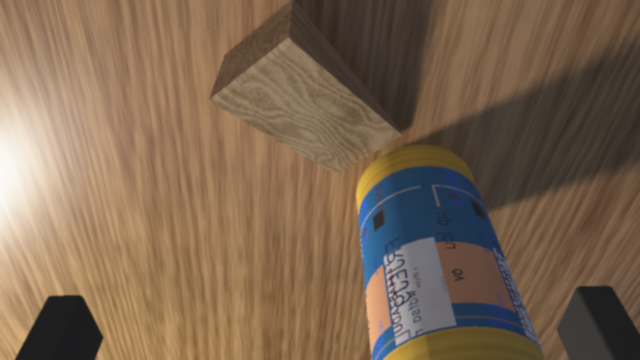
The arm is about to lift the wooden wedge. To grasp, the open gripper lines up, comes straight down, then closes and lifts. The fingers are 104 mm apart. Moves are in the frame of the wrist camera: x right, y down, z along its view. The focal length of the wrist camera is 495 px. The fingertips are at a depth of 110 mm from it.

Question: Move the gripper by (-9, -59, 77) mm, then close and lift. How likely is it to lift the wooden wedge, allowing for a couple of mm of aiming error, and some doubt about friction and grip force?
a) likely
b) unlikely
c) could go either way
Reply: c

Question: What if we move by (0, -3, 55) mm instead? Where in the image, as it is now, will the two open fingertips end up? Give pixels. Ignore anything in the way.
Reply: (170, 260) and (482, 255)

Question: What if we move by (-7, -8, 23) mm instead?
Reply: (108, 262) and (496, 255)
